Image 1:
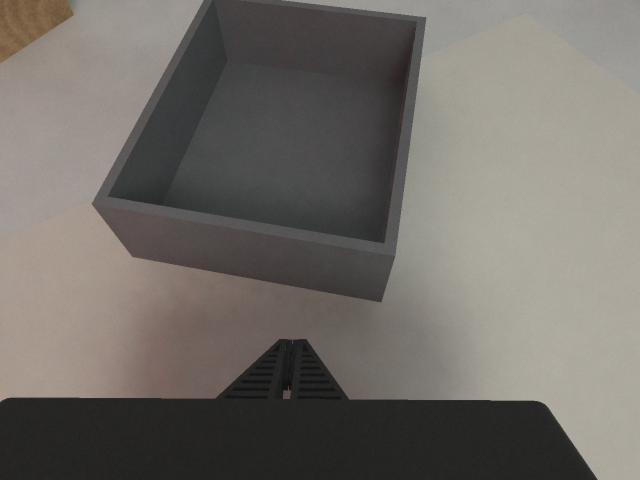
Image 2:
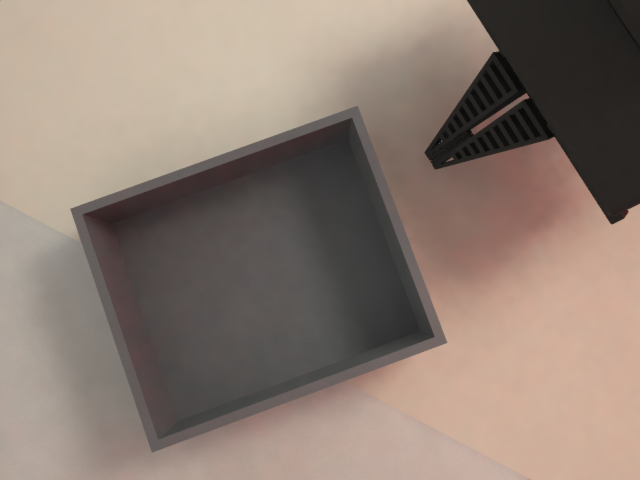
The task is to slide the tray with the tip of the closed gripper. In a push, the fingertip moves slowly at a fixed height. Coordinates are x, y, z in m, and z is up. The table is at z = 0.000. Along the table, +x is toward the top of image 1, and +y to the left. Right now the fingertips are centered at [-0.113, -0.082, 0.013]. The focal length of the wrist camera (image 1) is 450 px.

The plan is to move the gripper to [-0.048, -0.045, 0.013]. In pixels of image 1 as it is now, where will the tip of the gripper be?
[209, 191]

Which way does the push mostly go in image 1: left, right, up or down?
up

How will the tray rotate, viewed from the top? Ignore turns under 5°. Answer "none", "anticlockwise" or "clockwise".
clockwise
